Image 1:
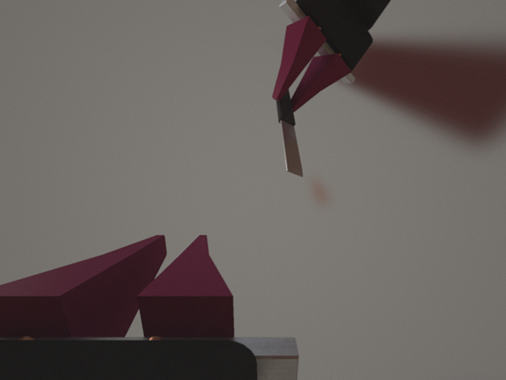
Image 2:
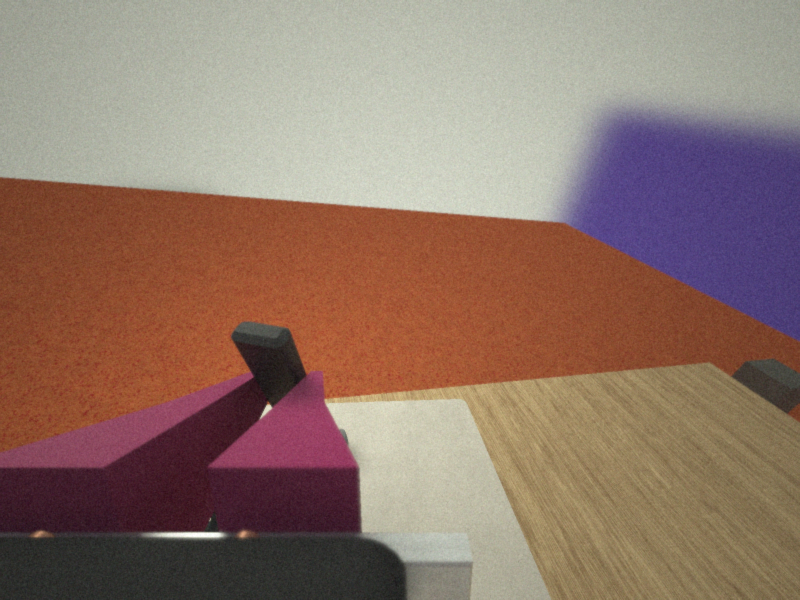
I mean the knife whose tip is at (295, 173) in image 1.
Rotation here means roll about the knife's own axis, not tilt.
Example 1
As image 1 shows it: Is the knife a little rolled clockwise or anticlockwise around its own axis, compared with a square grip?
Anticlockwise
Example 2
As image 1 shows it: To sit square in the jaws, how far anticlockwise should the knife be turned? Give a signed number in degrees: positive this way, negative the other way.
-11.8
